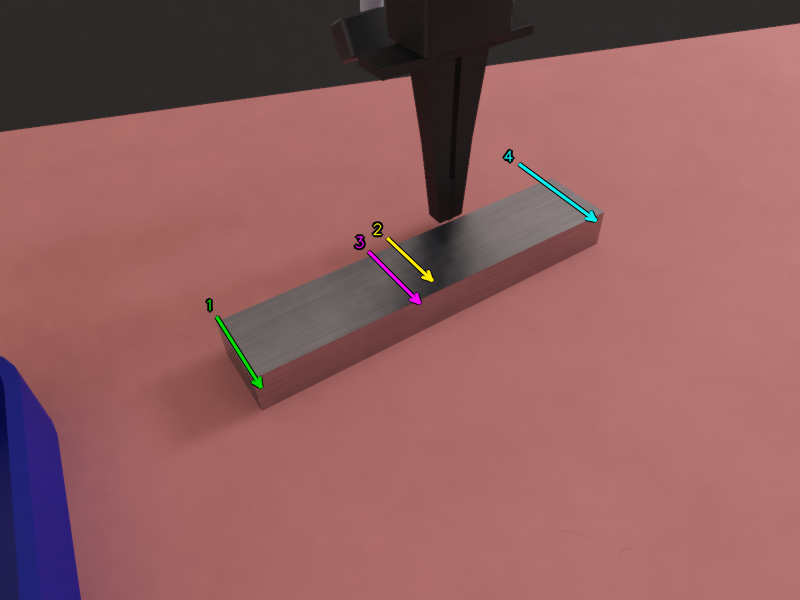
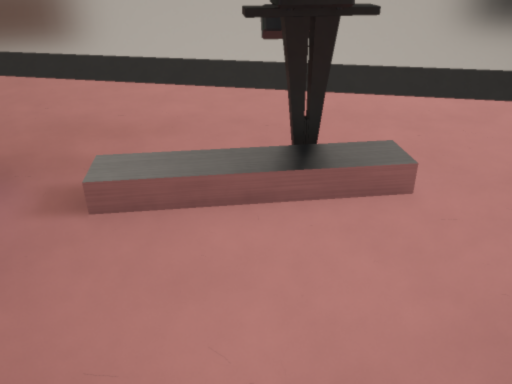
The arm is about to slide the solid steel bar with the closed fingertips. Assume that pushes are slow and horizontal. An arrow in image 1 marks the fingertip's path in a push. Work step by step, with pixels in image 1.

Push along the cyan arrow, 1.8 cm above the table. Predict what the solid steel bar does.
Center of mass: (425, 278)
Path: (519, 164) to (595, 220)
Looking along the push, its line passes 10.7 cm left of the center of mass.
Pushing on the left turns it clockwise.
Answer: It slides, and turns clockwise by about 20° (seen from above).
